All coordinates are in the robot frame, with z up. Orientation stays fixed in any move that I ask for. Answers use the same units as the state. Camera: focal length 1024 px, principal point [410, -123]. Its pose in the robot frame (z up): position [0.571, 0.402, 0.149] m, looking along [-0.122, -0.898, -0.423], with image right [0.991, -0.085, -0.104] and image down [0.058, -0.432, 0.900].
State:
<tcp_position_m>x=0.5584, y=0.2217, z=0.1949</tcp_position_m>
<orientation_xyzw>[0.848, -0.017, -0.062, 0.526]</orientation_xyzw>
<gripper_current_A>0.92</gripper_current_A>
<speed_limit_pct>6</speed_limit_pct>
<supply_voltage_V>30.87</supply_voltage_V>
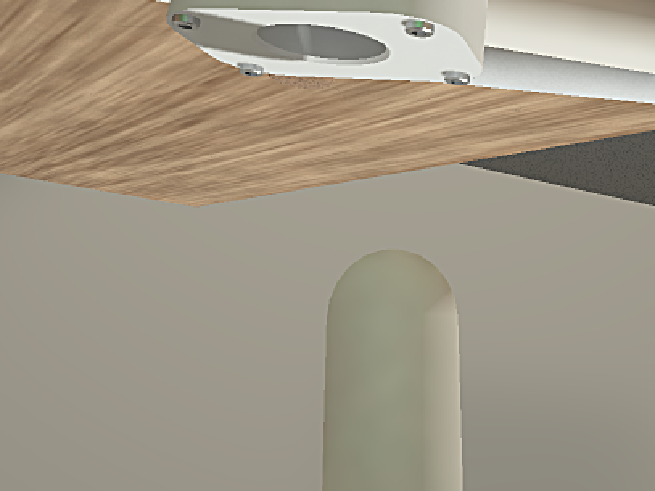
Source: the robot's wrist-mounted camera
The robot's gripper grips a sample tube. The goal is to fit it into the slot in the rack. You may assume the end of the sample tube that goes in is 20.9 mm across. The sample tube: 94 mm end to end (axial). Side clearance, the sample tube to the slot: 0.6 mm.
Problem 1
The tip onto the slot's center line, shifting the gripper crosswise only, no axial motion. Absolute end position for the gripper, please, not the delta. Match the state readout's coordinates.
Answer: x=0.5437, y=0.2310, z=0.1949
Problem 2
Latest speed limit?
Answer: 6%
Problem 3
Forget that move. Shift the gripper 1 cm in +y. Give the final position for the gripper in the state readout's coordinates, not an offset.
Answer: x=0.5584, y=0.2317, z=0.1949
